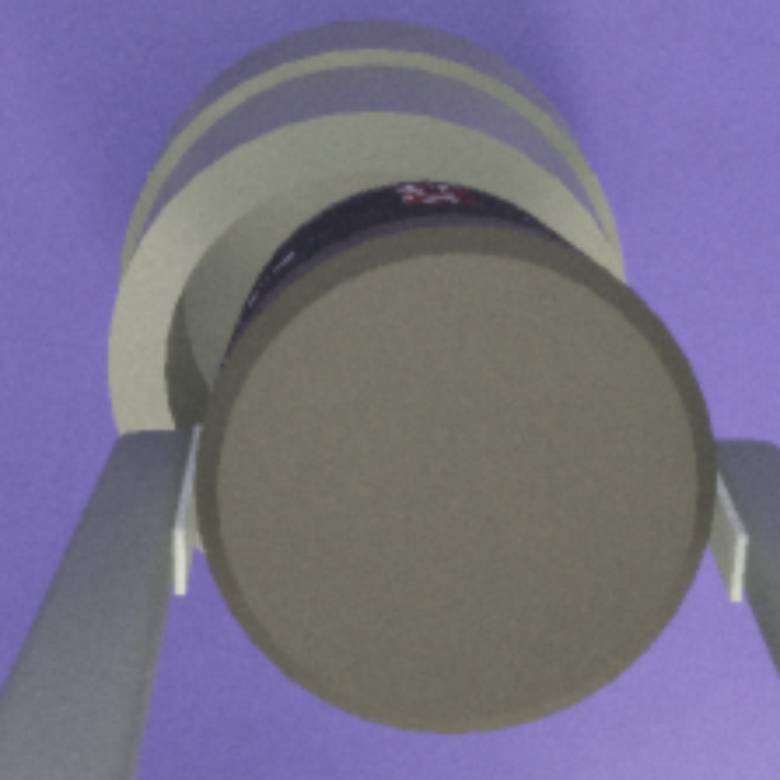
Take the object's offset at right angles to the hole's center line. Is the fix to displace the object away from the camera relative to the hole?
Yes
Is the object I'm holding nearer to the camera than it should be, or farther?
It's nearer than it should be.
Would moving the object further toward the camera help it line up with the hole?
No
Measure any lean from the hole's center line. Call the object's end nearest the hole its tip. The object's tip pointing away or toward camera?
away
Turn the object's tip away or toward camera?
toward
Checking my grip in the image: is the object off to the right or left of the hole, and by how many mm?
Right, 5 mm
